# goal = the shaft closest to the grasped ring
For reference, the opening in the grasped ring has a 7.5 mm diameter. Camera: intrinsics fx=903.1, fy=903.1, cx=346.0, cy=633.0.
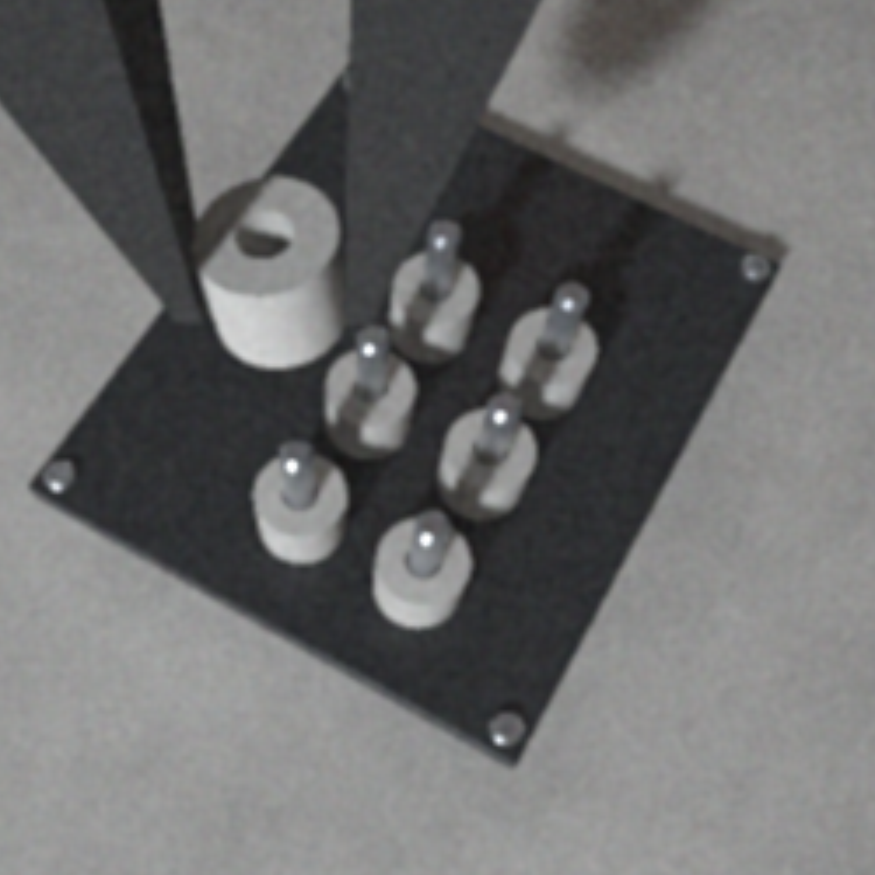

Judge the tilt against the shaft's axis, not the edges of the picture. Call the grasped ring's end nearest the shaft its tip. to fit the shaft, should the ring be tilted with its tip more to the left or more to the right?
left

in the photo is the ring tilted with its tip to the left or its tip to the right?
right

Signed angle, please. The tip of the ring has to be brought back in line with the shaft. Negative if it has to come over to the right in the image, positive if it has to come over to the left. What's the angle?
5.4°
